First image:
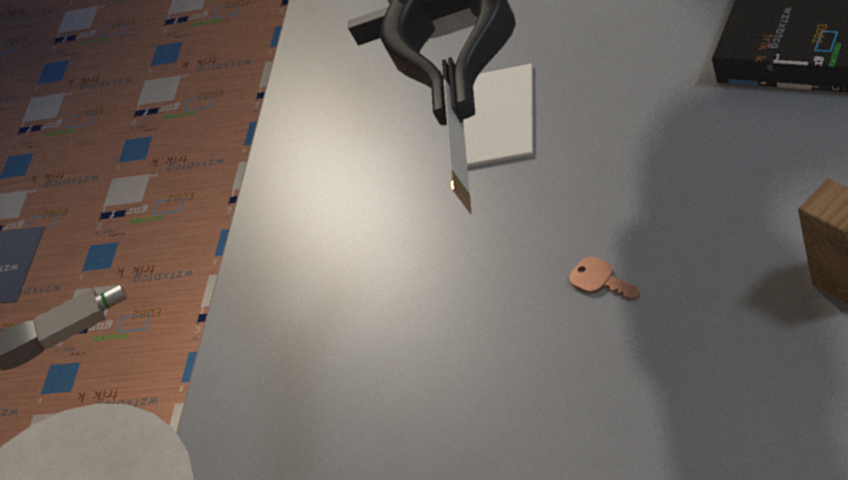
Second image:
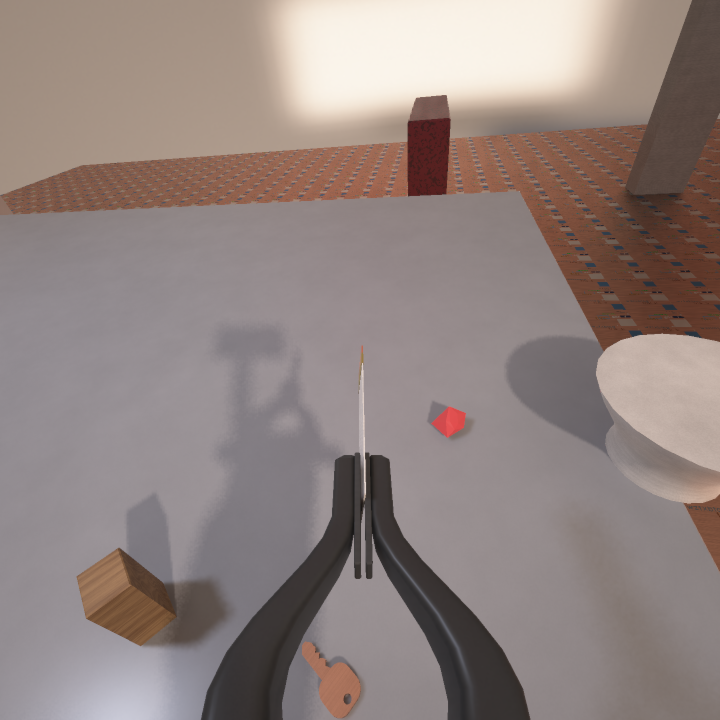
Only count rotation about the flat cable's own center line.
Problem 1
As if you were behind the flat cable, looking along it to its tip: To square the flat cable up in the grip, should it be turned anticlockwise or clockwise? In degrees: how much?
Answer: 5 degrees anticlockwise
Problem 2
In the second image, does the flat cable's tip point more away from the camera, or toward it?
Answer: away
